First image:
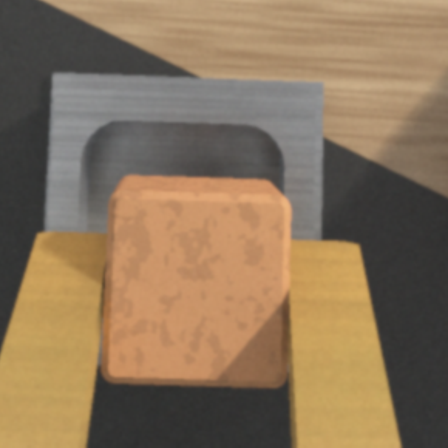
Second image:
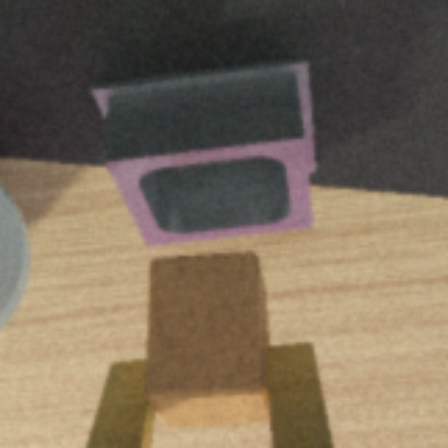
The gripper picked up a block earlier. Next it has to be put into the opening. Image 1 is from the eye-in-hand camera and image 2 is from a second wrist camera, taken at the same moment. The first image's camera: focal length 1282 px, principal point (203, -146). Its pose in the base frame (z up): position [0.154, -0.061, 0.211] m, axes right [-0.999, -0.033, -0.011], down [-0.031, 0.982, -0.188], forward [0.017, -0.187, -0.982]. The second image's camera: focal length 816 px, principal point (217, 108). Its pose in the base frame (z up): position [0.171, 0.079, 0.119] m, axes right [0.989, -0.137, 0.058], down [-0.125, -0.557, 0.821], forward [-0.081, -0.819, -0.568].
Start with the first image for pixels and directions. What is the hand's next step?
It's lined up and straight, so slide it straight in.
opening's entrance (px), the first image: (180, 227)
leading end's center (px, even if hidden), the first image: (193, 258)
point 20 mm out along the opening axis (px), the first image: (174, 246)
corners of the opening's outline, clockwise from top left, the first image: (82, 118), (285, 125), (281, 339), (72, 332)
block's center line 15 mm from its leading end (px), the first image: (196, 278)
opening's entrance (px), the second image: (218, 197)
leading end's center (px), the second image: (209, 274)
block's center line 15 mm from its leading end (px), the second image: (211, 367)
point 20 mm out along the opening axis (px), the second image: (225, 308)
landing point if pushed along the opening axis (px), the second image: (205, 194)
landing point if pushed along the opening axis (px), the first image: (196, 243)
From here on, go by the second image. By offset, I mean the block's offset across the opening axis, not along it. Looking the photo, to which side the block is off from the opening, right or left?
Left
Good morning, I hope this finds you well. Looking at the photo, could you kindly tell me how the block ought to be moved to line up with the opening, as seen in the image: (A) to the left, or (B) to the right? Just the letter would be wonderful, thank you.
B
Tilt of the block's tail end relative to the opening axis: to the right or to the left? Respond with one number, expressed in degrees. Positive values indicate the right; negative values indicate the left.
-2
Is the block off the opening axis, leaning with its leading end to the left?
no
